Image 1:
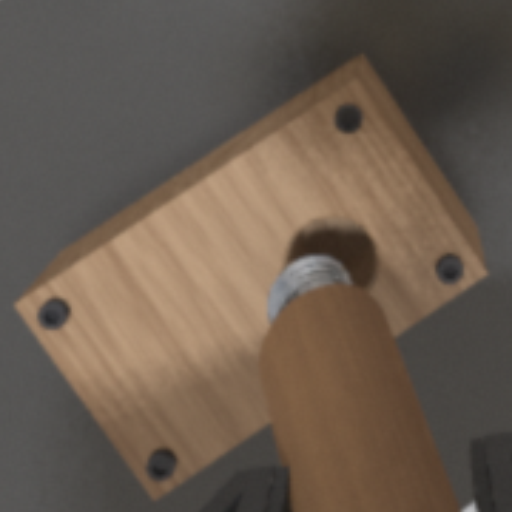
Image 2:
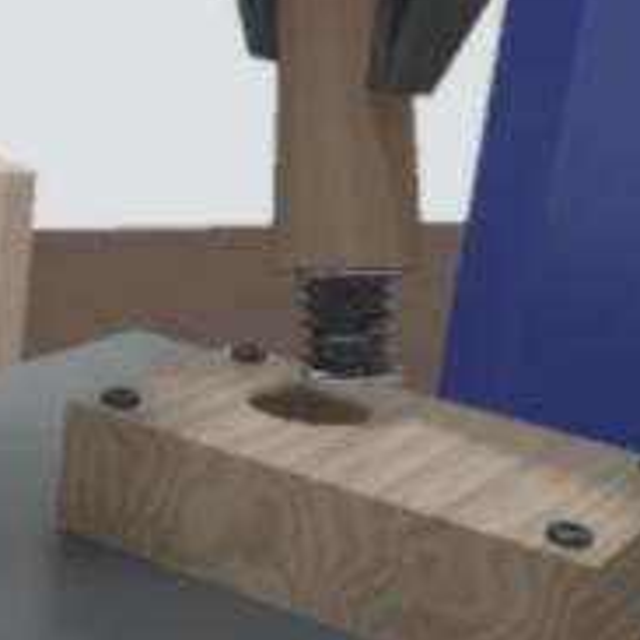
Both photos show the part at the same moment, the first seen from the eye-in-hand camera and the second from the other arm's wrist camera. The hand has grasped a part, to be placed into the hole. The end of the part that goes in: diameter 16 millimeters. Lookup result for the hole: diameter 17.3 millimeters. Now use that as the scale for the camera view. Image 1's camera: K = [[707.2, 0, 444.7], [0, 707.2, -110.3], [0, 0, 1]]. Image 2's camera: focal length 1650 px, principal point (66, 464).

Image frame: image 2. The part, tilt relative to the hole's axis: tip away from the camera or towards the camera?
towards
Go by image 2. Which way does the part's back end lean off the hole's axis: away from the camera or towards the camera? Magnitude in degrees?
14° away
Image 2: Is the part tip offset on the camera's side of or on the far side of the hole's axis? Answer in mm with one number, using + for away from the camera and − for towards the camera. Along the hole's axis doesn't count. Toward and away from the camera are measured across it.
-1.4
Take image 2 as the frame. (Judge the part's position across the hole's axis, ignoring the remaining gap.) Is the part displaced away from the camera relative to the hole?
No
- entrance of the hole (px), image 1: (331, 263)
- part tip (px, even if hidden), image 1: (308, 296)
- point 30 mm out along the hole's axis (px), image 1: (313, 372)
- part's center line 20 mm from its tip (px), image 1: (330, 364)
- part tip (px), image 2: (347, 383)
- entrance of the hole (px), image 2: (307, 404)
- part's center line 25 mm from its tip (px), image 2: (345, 207)
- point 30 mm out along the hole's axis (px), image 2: (338, 200)
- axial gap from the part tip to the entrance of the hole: 4.3 mm
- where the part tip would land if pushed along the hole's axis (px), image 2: (342, 412)
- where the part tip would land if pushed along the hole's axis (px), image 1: (311, 282)
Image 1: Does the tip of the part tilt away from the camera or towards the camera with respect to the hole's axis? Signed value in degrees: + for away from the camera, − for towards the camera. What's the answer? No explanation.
4
